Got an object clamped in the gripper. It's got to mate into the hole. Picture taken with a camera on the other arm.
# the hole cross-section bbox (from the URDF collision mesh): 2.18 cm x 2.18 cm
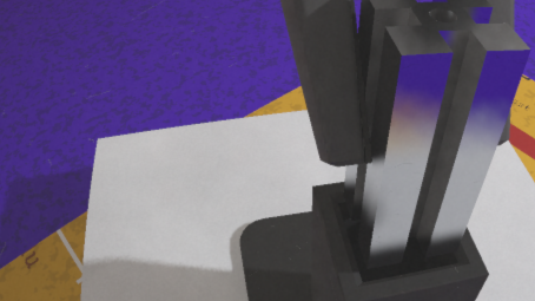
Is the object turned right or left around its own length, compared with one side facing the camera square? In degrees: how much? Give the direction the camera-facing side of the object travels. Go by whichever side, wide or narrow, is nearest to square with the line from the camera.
Right, 28 degrees
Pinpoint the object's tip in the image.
[398, 222]
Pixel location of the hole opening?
[397, 227]
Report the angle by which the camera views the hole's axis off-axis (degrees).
38 degrees
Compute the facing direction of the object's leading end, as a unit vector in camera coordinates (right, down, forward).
[-0.10, 0.67, 0.74]
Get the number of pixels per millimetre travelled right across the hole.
4.5
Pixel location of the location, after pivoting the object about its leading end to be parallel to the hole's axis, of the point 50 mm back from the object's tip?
[442, 19]
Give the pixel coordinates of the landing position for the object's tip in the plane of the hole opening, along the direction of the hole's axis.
[397, 227]
